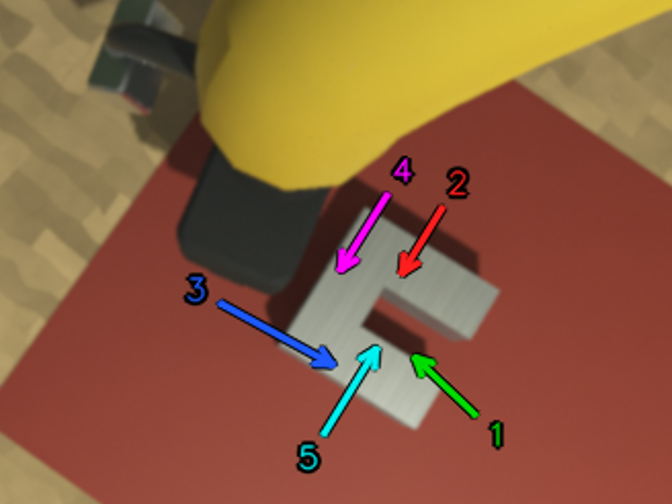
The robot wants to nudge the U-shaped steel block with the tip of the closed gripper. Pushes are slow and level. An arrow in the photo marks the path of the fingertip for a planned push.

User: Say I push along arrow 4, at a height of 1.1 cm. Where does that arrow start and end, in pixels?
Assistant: From [387, 195] to [340, 269]

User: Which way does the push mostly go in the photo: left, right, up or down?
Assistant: down

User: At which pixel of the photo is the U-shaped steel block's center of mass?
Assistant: [378, 315]

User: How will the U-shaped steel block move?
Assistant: It slides, and turns counterclockwise by about 25° (seen from above).
